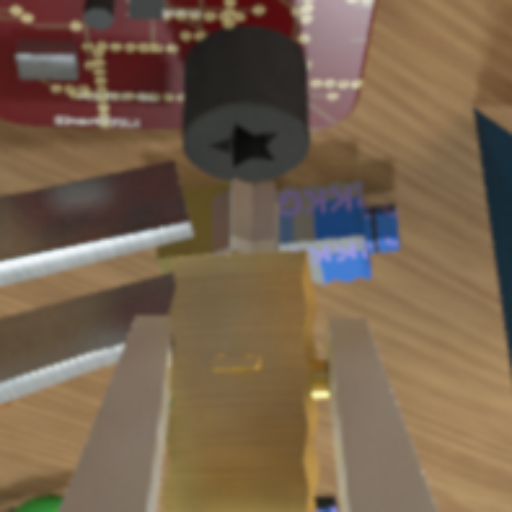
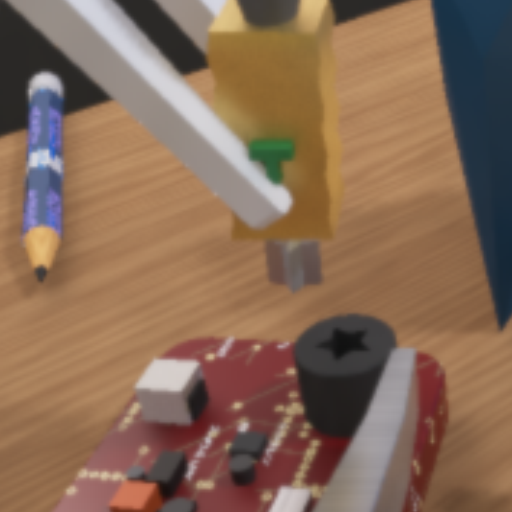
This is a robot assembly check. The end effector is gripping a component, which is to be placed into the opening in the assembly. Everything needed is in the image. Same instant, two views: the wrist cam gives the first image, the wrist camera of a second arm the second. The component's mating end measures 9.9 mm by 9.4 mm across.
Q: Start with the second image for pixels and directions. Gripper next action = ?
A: Swing the component's tail end 3° left and 2° away from the camera, pivoting on its tip. Twist it 10° clockwise, as seen from its tail end. Shift the component 6.8 mm right and 2.8 mm towards the camera. Then push it straight in.
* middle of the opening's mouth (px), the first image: (246, 146)
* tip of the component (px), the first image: (248, 194)
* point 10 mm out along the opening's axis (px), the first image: (246, 199)
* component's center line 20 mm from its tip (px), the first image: (246, 319)
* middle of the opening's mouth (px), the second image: (344, 342)
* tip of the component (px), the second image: (297, 278)
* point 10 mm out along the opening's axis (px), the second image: (338, 300)
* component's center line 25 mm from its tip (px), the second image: (285, 160)
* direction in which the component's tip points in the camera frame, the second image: [-0.02, 0.84, 0.55]
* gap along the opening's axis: 14.4 mm
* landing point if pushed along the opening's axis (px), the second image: (307, 340)
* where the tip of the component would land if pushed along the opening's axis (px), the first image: (247, 115)
